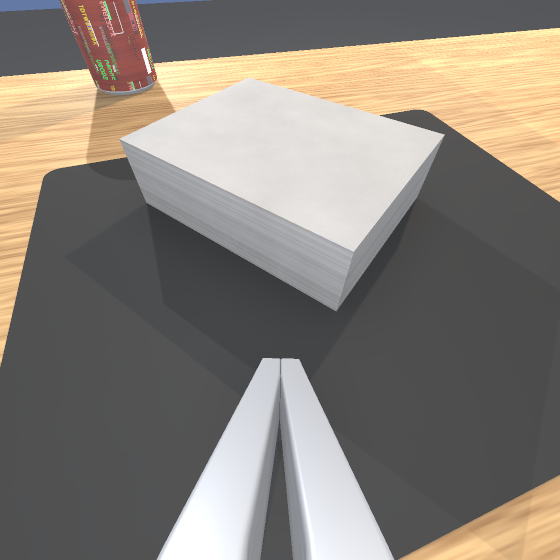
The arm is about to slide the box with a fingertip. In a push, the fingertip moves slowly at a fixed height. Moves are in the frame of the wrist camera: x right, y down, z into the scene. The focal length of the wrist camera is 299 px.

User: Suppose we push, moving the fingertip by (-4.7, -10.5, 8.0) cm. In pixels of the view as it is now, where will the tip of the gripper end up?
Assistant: (214, 198)

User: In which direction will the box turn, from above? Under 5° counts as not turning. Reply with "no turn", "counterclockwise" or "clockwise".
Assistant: clockwise
